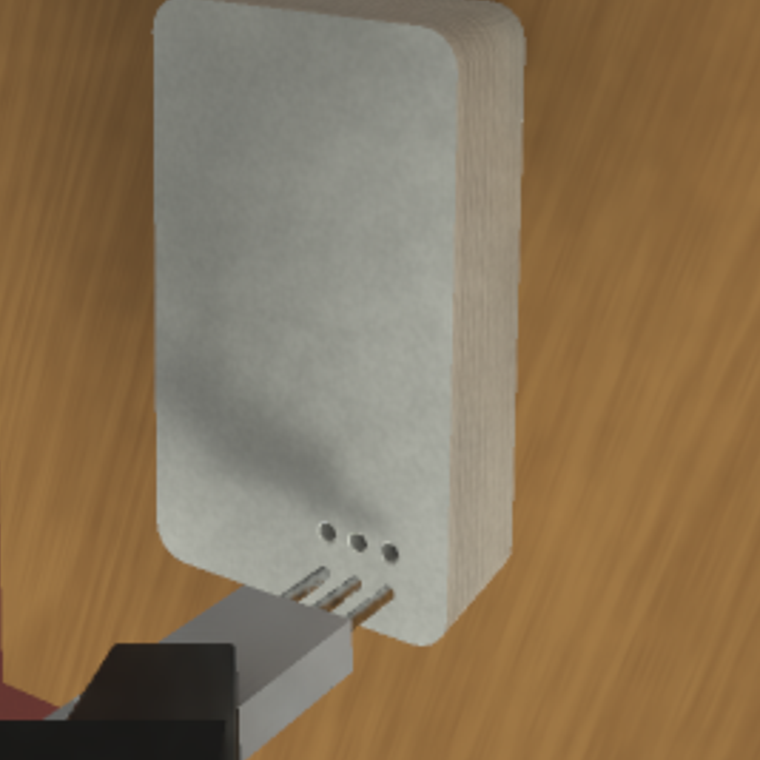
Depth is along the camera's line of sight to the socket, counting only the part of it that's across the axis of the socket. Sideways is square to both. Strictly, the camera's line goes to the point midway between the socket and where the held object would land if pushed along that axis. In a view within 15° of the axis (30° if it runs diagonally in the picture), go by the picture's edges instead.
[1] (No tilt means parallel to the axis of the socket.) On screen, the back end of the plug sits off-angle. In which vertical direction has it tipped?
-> Up

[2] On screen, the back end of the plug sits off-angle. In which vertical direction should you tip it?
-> Down

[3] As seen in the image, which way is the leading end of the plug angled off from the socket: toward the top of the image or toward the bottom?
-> bottom

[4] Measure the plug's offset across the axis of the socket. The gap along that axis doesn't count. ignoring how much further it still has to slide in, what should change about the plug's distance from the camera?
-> make it farther

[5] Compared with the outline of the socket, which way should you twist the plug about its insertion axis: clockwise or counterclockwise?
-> Twist it clockwise.

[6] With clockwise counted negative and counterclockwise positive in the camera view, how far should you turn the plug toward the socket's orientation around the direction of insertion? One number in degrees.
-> -4°

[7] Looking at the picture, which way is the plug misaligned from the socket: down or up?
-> Down

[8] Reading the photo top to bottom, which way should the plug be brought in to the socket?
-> Toward the top
